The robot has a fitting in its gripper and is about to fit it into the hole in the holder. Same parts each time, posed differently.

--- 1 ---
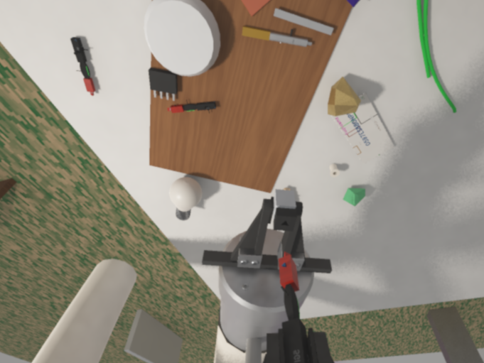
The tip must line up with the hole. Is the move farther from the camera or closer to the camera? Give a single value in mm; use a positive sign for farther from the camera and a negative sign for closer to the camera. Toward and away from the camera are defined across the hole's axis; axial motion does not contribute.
-4

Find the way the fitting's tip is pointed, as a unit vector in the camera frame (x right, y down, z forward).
[-0.01, -0.57, 0.82]

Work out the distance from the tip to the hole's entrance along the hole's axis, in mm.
19

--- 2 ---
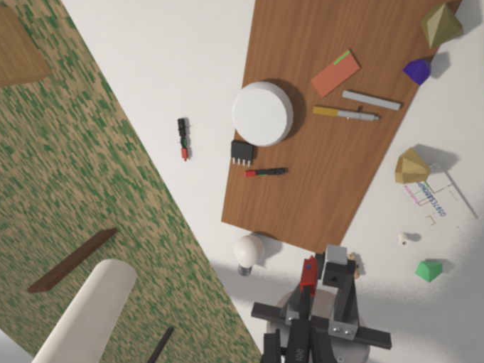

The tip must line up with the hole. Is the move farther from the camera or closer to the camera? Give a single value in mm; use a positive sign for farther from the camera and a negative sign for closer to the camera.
15

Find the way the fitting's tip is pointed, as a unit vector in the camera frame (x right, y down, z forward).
[0.23, -0.53, 0.81]

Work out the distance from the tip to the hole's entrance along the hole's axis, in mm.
1

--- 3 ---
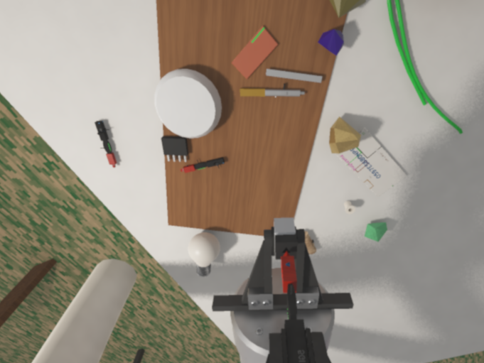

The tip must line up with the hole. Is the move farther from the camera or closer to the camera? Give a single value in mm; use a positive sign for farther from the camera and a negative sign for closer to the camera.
0

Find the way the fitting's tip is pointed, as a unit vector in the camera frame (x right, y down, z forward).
[-0.01, -0.57, 0.82]

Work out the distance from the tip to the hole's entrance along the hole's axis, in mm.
3

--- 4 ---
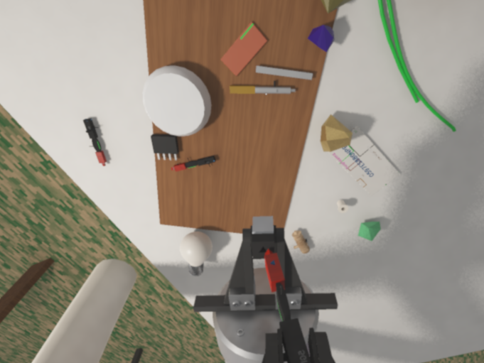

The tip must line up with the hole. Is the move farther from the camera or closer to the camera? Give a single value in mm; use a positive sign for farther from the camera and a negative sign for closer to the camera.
0

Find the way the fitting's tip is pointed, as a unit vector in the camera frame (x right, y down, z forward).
[-0.19, -0.61, 0.77]

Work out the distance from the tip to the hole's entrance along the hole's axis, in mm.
1

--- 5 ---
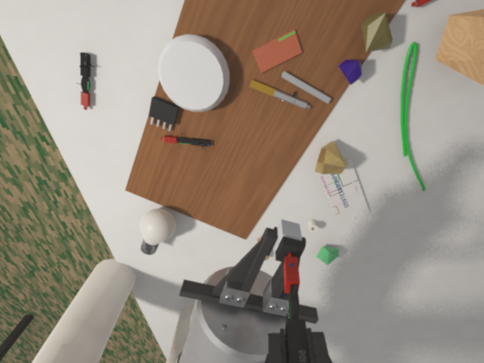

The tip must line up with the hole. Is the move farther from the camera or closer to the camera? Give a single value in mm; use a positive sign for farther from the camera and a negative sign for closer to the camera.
0

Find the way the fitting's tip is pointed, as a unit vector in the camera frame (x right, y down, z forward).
[0.02, -0.56, 0.83]

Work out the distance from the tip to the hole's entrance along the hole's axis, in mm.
0

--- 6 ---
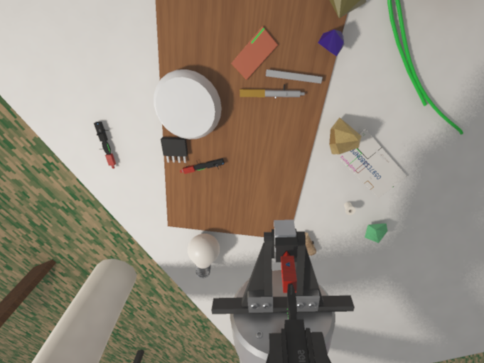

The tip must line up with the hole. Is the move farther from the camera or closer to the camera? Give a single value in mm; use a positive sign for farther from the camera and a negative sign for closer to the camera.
0

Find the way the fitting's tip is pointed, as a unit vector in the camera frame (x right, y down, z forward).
[-0.01, -0.57, 0.82]

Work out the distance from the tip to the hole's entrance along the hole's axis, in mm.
0

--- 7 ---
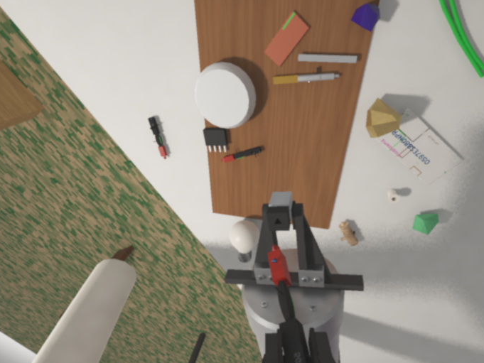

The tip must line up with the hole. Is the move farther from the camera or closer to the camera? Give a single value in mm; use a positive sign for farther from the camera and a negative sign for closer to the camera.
-4

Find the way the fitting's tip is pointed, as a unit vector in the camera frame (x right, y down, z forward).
[-0.13, -0.67, 0.73]

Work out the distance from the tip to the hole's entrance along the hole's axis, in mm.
15

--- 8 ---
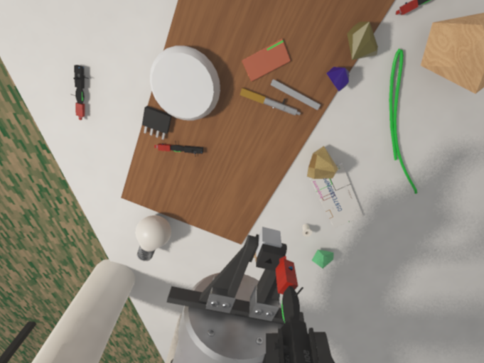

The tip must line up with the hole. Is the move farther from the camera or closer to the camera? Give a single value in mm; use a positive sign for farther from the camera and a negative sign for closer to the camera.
4

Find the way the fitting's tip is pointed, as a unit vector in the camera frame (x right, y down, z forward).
[-0.04, -0.51, 0.86]

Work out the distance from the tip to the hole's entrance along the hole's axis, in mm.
2
